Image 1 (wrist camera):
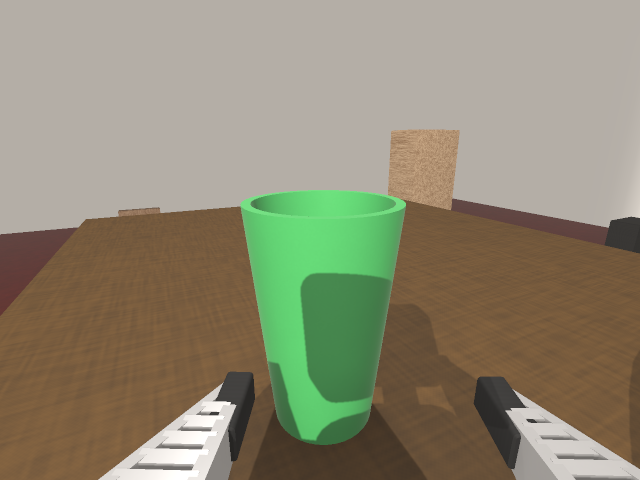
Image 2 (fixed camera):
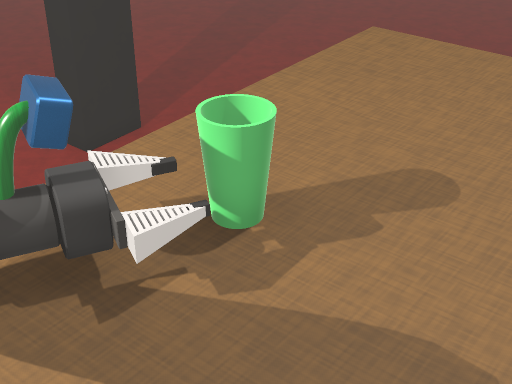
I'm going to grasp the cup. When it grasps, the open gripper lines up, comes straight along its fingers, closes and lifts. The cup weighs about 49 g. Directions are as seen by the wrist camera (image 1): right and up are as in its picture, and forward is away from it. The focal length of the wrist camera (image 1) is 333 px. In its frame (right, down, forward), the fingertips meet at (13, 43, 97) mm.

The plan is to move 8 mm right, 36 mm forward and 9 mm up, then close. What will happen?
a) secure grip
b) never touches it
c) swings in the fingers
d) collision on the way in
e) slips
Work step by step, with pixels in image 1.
Open fingertips: (293, 323) and (453, 325)
Their height above the table: 44 mm
Way in: a finger hits the cup at (285, 337).
Answer: d

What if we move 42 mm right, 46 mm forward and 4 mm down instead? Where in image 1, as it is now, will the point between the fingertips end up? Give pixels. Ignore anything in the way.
(446, 351)

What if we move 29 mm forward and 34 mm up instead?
(353, 264)

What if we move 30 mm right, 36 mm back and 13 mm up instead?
(551, 405)

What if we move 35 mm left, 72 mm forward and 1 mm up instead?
(275, 324)
